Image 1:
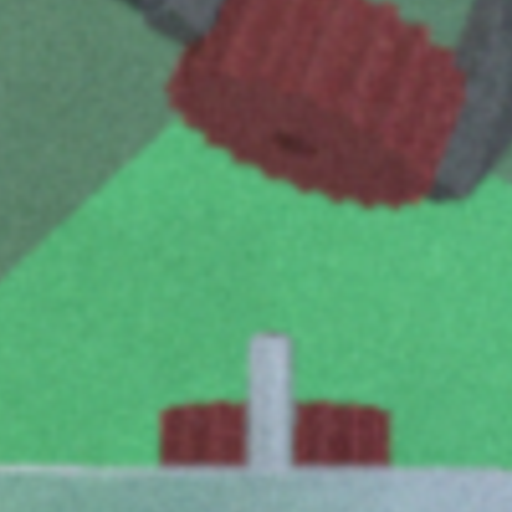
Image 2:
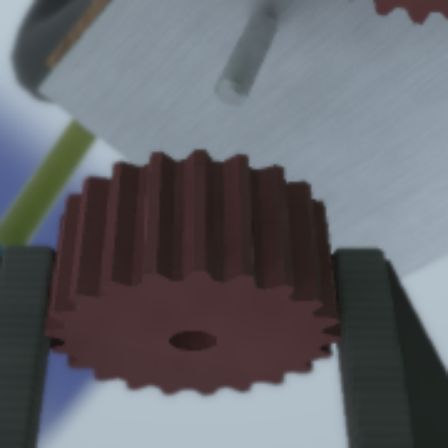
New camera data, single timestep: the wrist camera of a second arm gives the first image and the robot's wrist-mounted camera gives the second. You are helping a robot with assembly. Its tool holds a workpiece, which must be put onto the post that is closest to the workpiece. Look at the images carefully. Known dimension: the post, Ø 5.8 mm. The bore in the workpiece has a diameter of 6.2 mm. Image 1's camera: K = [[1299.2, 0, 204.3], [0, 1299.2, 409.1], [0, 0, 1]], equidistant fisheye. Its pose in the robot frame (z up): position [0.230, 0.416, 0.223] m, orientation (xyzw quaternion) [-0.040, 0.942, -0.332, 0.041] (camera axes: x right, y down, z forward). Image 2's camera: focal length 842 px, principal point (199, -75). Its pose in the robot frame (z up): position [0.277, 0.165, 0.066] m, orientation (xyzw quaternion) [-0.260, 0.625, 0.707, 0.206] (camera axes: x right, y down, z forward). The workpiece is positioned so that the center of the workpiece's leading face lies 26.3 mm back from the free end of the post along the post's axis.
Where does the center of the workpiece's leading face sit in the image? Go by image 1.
(294, 144)
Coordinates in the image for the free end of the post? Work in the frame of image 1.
(271, 334)
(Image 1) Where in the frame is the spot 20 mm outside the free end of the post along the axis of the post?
(271, 185)
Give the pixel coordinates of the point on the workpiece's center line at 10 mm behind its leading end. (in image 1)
(321, 82)
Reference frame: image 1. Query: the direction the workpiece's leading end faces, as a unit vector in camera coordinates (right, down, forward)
[-0.38, 0.91, -0.13]
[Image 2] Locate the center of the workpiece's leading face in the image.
(194, 225)
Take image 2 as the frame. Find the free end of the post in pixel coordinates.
(228, 96)
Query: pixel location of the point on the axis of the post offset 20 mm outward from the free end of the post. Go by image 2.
(186, 184)
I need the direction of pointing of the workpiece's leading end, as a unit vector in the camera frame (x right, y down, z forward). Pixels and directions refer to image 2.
[0.00, -0.66, 0.75]
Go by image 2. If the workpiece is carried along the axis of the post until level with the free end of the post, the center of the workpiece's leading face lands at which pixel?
(248, 103)
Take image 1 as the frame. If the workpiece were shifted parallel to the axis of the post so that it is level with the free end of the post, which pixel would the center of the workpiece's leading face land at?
(294, 336)
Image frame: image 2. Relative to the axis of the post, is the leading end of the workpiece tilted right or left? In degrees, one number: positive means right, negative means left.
-21.7
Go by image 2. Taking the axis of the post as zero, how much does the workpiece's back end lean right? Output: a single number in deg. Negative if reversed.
21.7
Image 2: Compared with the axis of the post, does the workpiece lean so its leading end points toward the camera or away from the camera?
toward
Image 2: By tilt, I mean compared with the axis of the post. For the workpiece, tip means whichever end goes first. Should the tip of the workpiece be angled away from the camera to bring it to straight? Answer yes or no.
yes
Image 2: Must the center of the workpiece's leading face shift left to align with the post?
yes
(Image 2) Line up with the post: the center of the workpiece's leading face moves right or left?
left
